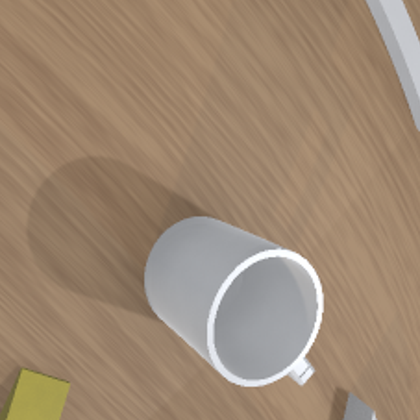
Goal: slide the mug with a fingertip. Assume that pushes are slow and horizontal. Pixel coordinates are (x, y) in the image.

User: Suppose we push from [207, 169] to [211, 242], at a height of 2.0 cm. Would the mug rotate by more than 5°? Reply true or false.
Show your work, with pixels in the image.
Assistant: In the image, it goes mostly down.
The center of mass is at [230, 298]. Projected to the push's height, it's at [218, 290].
The push's line passes through the center of mass.
Pushing down, through the center of mass, slides it with almost no turn.
Answer: false
